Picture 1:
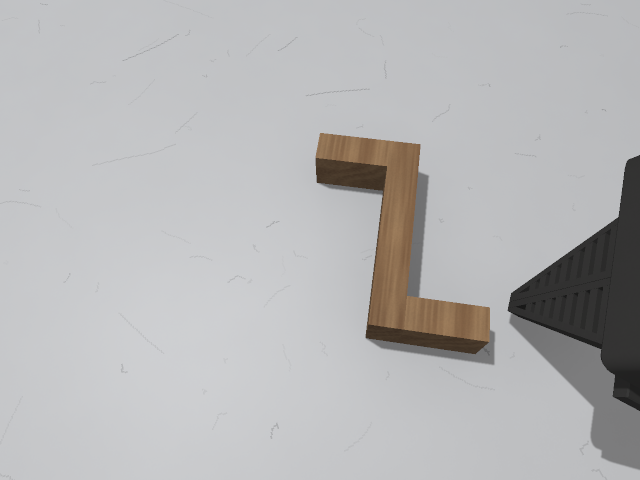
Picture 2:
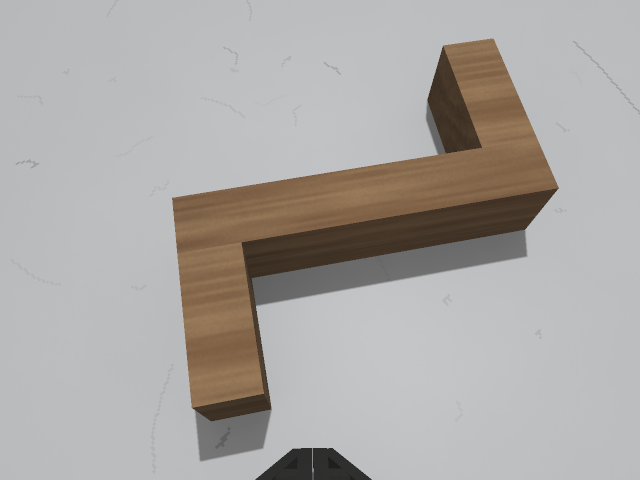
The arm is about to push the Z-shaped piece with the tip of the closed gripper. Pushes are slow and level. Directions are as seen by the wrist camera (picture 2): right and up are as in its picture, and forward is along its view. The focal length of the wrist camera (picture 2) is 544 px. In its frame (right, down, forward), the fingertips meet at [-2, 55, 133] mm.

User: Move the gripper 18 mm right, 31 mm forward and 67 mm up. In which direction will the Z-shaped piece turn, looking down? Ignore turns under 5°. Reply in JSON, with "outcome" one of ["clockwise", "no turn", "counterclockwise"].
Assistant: {"outcome": "no turn"}
